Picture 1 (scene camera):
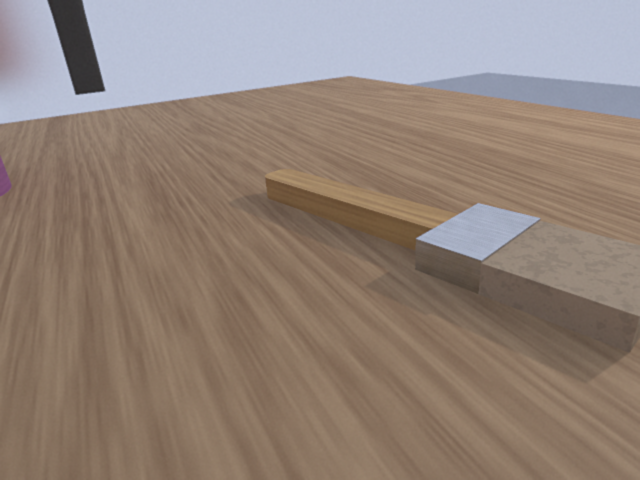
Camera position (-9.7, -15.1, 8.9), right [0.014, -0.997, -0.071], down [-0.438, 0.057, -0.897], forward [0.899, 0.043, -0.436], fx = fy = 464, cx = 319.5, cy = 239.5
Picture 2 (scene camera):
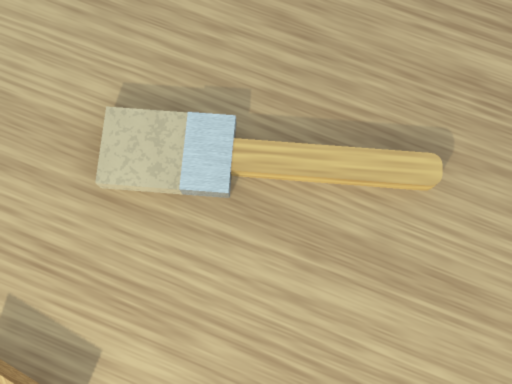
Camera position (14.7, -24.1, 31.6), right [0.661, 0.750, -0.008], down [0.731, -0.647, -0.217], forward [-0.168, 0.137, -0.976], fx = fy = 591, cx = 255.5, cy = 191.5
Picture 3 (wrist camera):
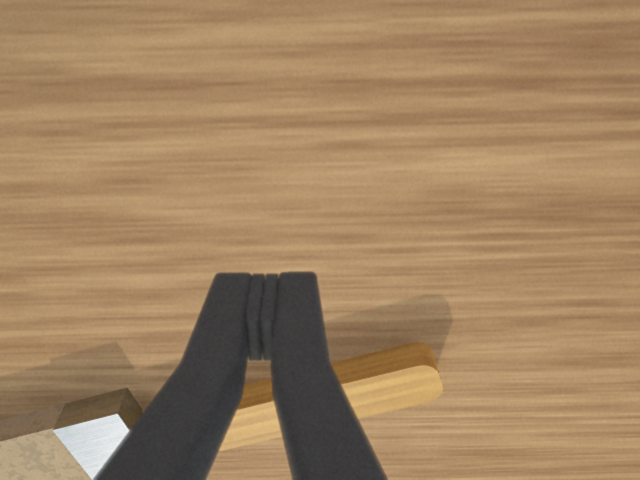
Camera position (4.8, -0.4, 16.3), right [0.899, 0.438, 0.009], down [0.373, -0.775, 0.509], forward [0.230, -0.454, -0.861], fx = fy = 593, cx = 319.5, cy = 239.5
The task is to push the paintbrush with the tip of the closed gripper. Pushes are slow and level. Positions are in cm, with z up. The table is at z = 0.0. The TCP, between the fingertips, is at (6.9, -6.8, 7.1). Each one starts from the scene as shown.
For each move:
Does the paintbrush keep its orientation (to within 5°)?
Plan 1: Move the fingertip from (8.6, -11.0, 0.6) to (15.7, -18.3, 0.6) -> No.
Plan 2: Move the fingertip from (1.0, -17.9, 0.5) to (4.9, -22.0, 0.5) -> No.
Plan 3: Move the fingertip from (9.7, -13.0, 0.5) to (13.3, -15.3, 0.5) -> No.
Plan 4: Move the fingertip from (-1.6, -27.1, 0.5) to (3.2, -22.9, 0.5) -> Yes.
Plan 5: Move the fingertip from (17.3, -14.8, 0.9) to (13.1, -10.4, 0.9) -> No.
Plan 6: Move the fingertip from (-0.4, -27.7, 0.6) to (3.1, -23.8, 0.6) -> Yes.
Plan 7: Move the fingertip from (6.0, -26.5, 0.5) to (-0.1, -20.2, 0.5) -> No.
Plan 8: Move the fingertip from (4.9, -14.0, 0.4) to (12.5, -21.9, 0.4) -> No.
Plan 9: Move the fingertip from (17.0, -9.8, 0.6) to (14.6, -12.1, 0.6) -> Yes.
